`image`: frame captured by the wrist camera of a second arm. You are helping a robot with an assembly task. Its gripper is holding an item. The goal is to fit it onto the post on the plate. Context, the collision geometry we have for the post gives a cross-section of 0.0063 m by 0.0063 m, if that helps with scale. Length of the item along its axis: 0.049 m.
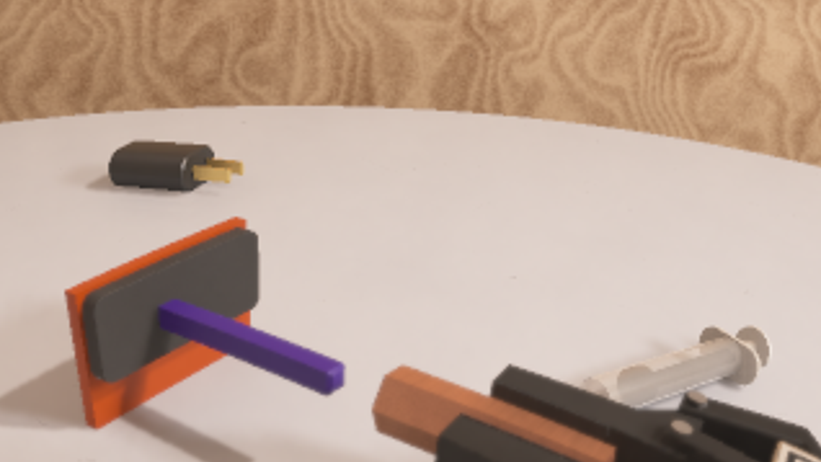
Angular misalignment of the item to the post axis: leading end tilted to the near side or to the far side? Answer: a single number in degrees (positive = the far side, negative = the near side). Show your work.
If it were straight, the item would be seen about 63° from end-on
It's seen about 67° from end-on
Its rear end leans 67 - 63 = 4° to the far side, so its leading end points to the near side
Final answer: -4
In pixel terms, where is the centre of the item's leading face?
(388, 397)
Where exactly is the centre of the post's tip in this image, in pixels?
(338, 381)
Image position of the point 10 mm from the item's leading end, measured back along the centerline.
(429, 413)
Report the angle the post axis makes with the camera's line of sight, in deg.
60
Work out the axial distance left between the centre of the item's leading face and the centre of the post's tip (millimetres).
12.2
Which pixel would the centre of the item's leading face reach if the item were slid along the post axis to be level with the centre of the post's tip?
(343, 378)
